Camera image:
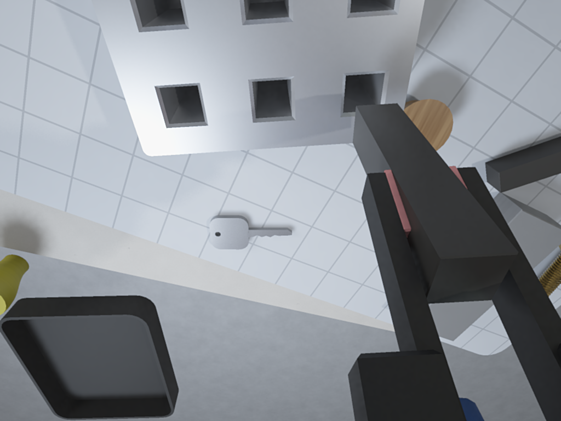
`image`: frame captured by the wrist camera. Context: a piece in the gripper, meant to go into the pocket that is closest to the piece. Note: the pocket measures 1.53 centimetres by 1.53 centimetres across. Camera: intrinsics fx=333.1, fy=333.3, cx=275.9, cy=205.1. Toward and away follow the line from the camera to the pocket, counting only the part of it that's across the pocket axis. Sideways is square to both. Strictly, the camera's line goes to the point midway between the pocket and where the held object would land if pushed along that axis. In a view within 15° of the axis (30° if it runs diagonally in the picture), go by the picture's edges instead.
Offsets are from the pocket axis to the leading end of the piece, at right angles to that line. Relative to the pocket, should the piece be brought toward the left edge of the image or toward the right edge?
It should be brought toward the right edge.
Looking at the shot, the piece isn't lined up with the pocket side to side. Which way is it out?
Left
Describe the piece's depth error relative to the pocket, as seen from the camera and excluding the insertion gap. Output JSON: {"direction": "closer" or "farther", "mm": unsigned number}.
{"direction": "farther", "mm": 4}
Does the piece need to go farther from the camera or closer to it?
Closer to the camera, by 4 mm.
